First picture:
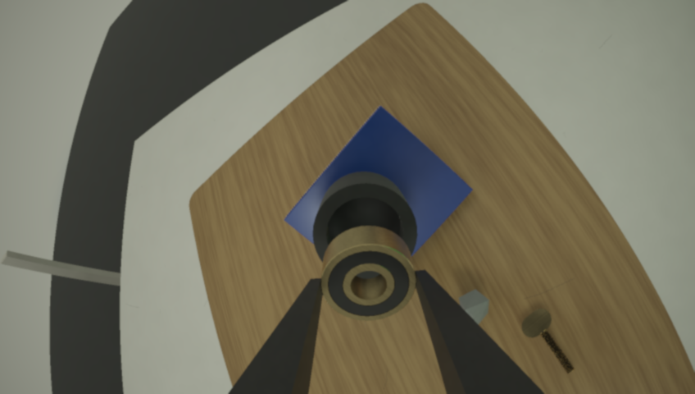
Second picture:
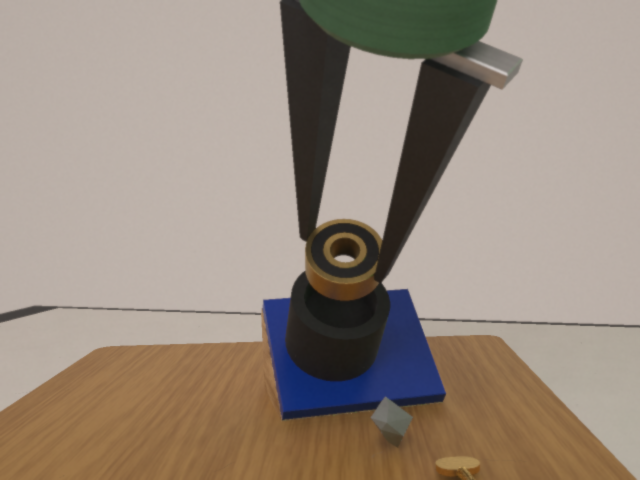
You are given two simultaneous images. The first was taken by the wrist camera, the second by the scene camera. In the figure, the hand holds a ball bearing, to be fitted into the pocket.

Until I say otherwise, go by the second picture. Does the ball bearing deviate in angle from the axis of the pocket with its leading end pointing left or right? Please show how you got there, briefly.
Leading end at (343, 267)
10 mm back along its center line: (344, 255)
If it were straight, that would be at (346, 252)
The difference has a component of 1.6 px left
At about 2.18 px/mm, that's 1.6 / 2.18 = 0.7 mm
Its tail end leans asin(0.7 / 10) = 4° that way, so its leading end points right
So: Right
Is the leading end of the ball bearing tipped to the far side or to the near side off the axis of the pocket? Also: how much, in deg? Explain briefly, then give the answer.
Leading end at (343, 267)
10 mm back along its center line: (344, 255)
If it were straight, that would be at (346, 252)
The difference has a component of 2.5 px to the near side
At about 1.55 px/mm, that's 2.5 / 1.55 = 1.6 mm
Its tail end leans asin(1.6 / 10) = 9° that way, so its leading end points to the far side
So: Far side, 9°
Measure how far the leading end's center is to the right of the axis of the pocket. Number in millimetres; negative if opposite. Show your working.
Leading end at (343, 267), pocket at (340, 298)
Gap along the axis ≈ 26.6 mm
Pushed straight in, it lands at (336, 303)
Its miss has a component of 3.3 px left
Scale that way ≈ 2.01 px/mm
Offset = 3.3 / 2.01 = 1.6 mm
So: -1.6
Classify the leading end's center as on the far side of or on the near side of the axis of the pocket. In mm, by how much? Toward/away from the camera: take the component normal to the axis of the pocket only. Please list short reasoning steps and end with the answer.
The second picture: leading end at (343, 267), pocket at (340, 298)
The first picture: leading end at (367, 265), pocket at (365, 235)
Let g be the gap along the axis, d the offset away from the second picture's camera, and s the offset to the right in the second picture
s ≈ -1.7 mm
In the second picture it looks 14.6 mm out along the axis: 0.66 g + 0.75 d = 14.6
In the first picture it looks 12.3 mm out along the axis: 0.32 g - 0.87 d - 0.38 s = 12.3
Solving: g = 26.3 mm, d = -3.7 mm
So: Near side, 3.7 mm
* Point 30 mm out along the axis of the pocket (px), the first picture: (367, 259)
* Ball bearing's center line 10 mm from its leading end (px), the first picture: (368, 279)
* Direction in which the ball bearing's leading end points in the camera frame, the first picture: [0.01, -0.39, 0.92]
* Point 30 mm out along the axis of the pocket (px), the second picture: (349, 257)
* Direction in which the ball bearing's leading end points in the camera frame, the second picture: [-0.01, 0.60, 0.80]
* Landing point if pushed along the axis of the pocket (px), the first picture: (365, 243)
